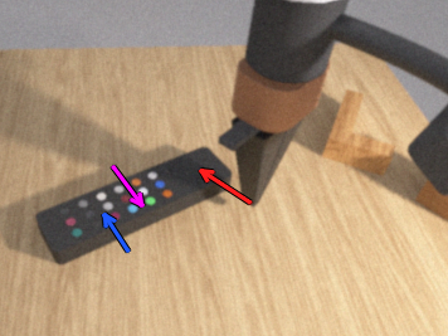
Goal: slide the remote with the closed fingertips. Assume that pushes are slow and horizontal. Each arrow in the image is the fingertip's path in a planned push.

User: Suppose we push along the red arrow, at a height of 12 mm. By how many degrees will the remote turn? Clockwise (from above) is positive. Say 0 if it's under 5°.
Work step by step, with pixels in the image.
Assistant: The push goes from (249, 202) to (201, 170).
In the image, it goes mostly left.
The center of mass is at (139, 200).
The push's line passes above the center of mass.
Pushing left, above the center of mass, turns it counterclockwise.
Answer: -15
